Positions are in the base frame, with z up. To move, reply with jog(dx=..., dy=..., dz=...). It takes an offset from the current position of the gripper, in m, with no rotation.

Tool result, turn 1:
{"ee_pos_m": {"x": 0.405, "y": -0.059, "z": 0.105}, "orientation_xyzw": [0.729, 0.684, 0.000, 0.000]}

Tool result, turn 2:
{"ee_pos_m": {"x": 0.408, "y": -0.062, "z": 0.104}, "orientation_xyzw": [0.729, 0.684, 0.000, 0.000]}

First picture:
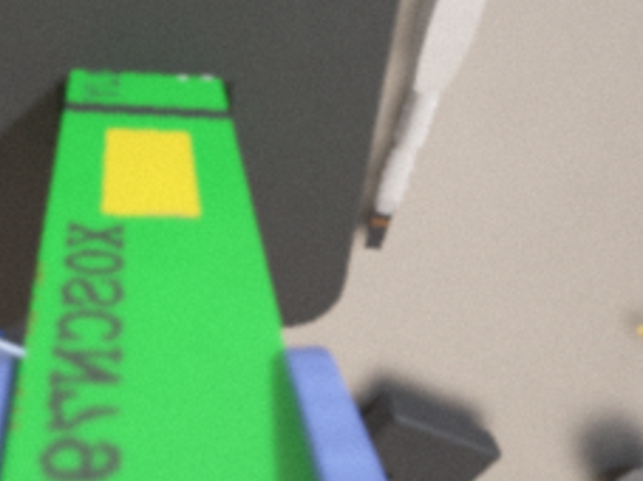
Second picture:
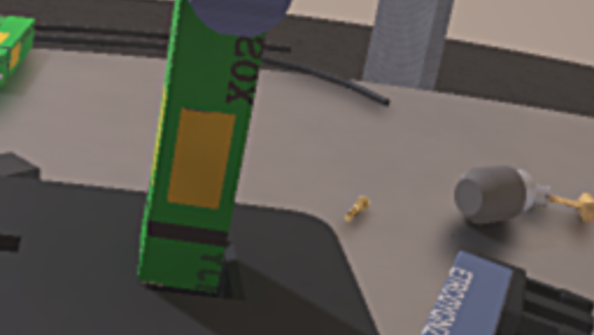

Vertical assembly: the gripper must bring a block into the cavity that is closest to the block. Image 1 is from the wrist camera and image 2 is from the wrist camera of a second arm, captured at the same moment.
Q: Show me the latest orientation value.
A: [0.729, 0.684, 0.000, 0.000]
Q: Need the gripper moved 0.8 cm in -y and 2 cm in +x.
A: jog(dx=0.020, dy=-0.008, dz=0.000)
